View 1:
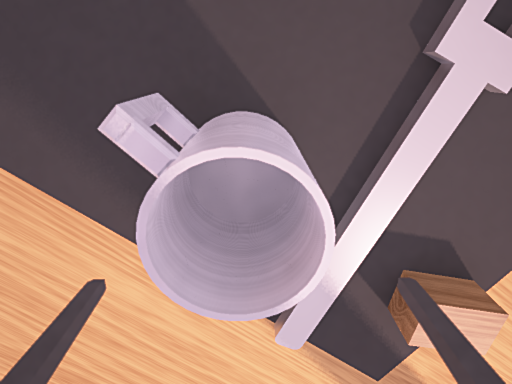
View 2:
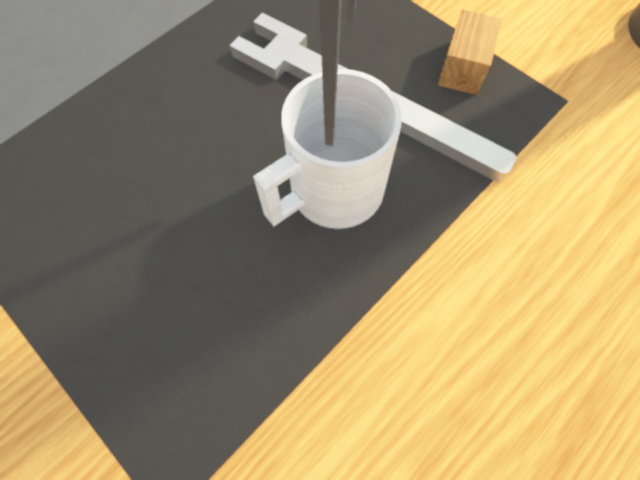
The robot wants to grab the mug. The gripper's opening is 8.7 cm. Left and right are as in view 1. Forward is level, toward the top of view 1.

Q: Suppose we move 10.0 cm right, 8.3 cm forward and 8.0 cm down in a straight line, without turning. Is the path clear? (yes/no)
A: no
